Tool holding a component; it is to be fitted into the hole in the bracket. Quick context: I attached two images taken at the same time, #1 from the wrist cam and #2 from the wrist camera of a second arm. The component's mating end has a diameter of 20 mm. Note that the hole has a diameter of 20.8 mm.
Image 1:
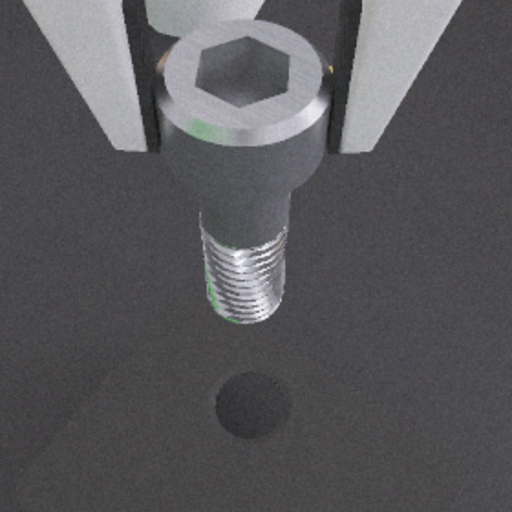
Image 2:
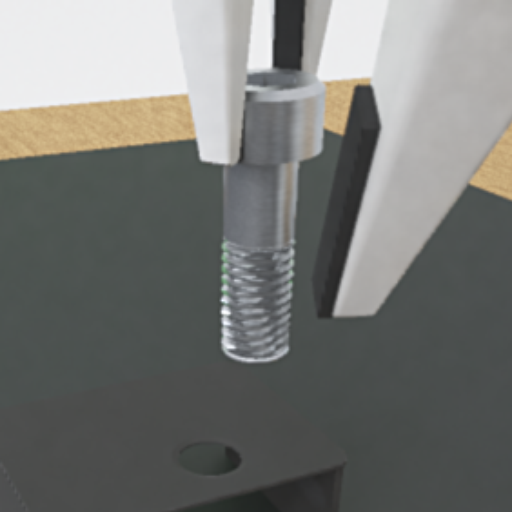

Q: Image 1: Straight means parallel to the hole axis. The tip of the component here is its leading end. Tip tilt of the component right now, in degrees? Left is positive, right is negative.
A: +2°
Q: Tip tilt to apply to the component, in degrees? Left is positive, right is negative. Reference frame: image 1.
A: -2°
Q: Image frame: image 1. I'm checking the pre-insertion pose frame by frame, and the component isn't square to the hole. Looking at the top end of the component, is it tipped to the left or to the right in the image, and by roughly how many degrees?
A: To the right, about 2°
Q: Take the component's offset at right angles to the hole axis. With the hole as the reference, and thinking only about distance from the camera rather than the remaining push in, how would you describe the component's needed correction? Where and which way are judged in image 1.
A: Closer to the camera
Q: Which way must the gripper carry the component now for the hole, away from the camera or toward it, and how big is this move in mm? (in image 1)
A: Toward the camera, 14.1 mm.
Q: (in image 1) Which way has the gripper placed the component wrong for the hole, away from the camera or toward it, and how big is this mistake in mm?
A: Away from the camera, 14.1 mm.
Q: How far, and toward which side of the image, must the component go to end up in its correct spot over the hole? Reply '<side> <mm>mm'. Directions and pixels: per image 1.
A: left 1.6mm
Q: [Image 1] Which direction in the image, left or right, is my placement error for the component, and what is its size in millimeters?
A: Right, 1.6 mm
